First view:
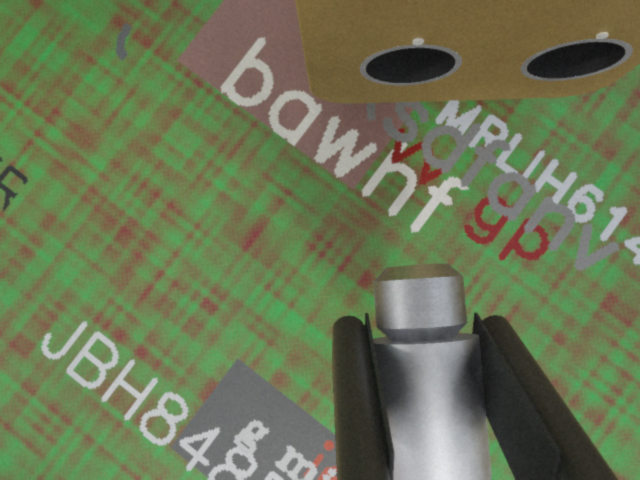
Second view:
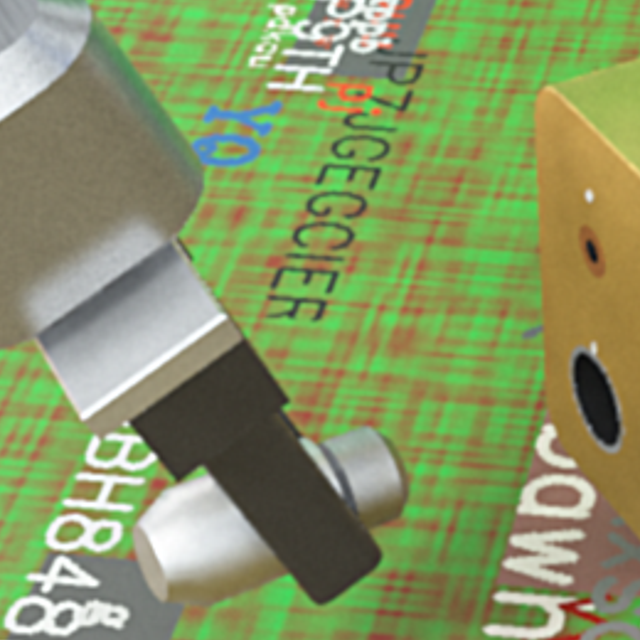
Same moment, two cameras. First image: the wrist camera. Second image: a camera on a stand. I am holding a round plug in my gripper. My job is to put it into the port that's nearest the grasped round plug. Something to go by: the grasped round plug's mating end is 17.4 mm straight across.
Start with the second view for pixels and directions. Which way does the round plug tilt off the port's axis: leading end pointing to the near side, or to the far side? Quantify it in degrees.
Far side, 2.0°

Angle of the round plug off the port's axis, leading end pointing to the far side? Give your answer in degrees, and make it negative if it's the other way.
+2.0

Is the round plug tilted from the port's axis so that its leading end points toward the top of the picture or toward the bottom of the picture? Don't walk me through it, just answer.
Up

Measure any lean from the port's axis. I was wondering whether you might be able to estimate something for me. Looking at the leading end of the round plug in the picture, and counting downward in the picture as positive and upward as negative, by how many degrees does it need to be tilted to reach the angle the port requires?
+1.9°
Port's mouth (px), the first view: x=410, y=66
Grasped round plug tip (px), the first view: x=416, y=265
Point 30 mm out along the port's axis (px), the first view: x=414, y=212
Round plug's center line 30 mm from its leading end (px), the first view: x=429, y=422
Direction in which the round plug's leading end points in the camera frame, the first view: [-0.06, -0.99, 0.09]
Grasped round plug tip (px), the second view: x=393, y=467
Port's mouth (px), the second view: x=596, y=399
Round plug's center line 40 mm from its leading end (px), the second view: x=185, y=549
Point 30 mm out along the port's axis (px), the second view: x=447, y=452
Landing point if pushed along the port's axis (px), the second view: x=596, y=395
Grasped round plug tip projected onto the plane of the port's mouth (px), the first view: x=410, y=65
